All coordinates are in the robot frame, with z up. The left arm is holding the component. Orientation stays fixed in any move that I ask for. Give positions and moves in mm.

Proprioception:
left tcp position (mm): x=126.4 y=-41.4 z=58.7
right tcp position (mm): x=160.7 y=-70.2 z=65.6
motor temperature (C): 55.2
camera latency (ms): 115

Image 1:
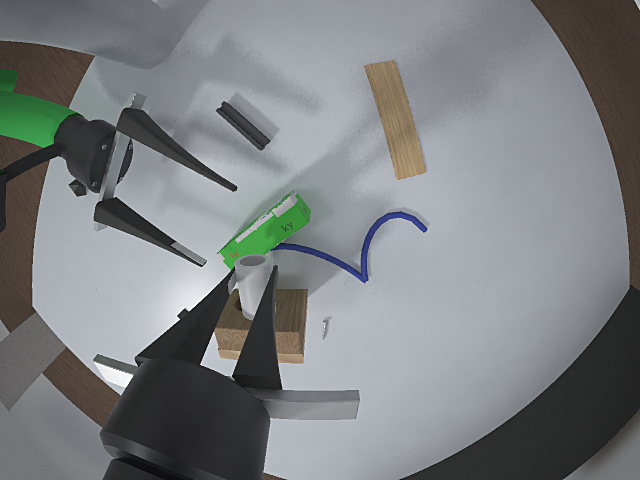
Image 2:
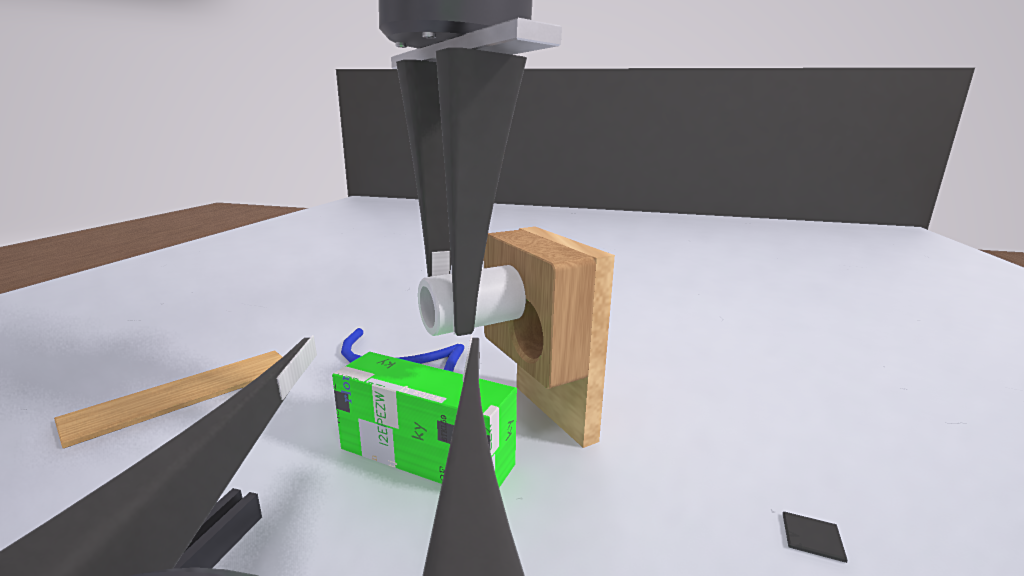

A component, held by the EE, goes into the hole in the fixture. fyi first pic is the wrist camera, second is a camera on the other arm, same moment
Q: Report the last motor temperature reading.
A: 55.2 C

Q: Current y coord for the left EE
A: -41.4
